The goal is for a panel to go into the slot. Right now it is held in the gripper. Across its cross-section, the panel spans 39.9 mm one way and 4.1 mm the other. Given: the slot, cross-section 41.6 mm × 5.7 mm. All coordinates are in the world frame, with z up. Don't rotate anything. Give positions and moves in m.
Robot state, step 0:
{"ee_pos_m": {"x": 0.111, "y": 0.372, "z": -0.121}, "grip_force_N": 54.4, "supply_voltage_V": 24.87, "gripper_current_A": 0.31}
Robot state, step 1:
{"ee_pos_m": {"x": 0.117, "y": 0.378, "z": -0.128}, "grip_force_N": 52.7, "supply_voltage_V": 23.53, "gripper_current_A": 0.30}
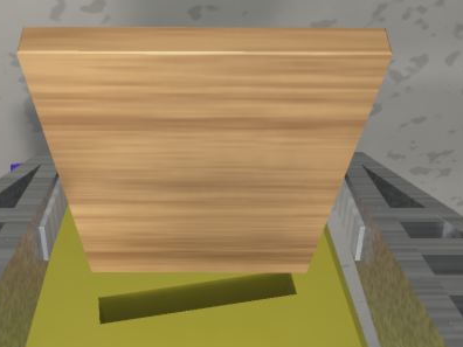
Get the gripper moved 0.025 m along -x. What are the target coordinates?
{"x": 0.092, "y": 0.378, "z": -0.128}

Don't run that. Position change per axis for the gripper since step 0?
{"x": 0.006, "y": 0.006, "z": -0.007}

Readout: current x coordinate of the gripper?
0.117 m

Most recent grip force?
52.7 N
